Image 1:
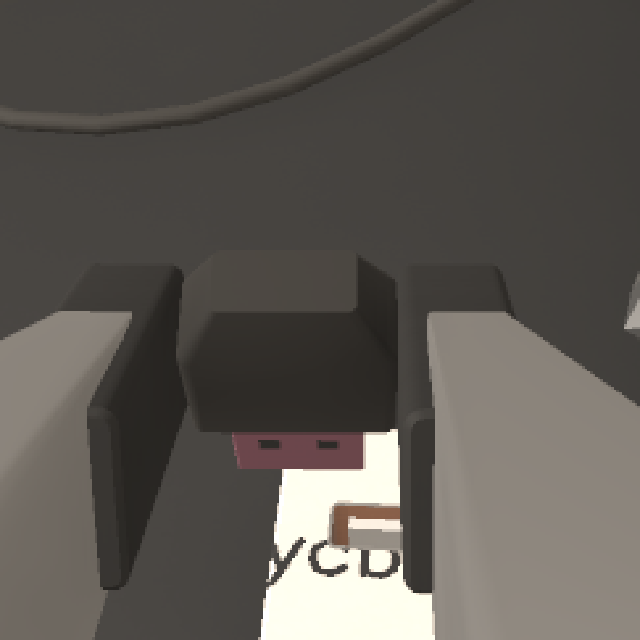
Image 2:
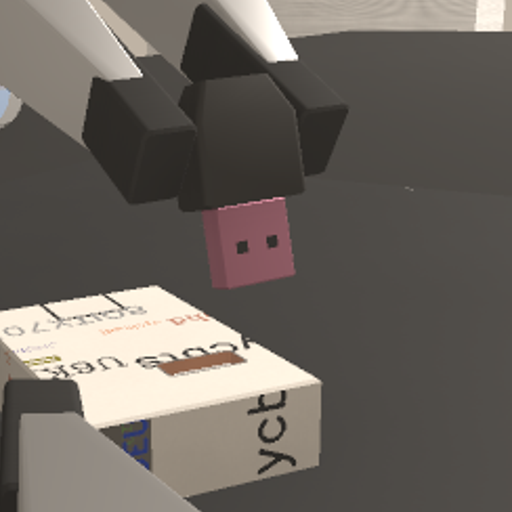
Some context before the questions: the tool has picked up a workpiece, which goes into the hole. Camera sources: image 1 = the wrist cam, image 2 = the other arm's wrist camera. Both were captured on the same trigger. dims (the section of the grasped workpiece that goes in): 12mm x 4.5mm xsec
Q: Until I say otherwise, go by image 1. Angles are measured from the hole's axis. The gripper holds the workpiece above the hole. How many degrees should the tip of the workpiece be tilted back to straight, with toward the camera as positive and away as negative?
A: +14°
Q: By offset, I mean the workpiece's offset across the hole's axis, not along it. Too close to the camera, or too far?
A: Too far.
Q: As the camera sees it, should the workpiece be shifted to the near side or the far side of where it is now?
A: the near side
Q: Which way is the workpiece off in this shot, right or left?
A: It's off to the left.
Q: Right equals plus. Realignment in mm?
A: 9 mm
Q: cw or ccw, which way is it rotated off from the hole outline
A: ccw
